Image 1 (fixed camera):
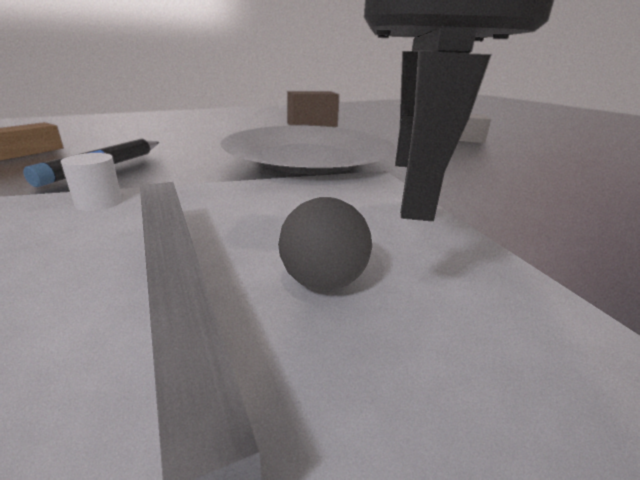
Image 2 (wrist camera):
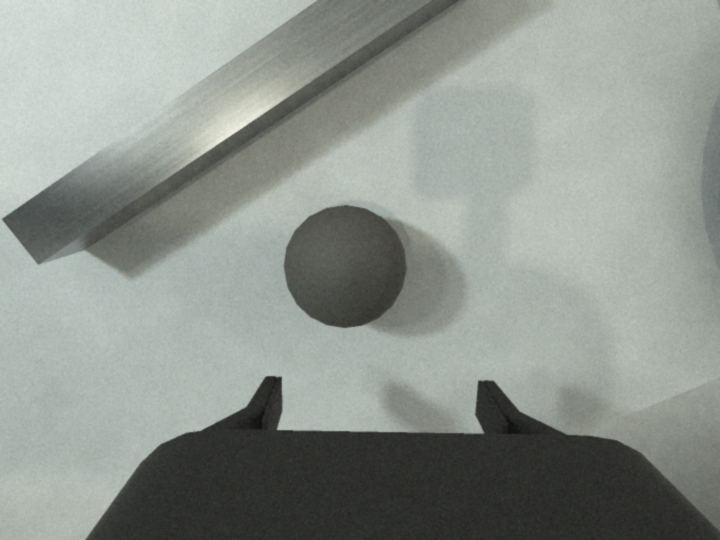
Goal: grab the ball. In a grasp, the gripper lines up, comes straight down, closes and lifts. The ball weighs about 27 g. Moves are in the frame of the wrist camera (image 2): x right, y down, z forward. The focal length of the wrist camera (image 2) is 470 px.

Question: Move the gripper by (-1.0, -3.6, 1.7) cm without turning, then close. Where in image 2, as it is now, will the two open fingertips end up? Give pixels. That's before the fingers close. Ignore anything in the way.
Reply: (262, 280) and (436, 284)

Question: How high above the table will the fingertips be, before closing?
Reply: 2.5 cm

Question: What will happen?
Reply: It's held firmly, and lifts cleanly.
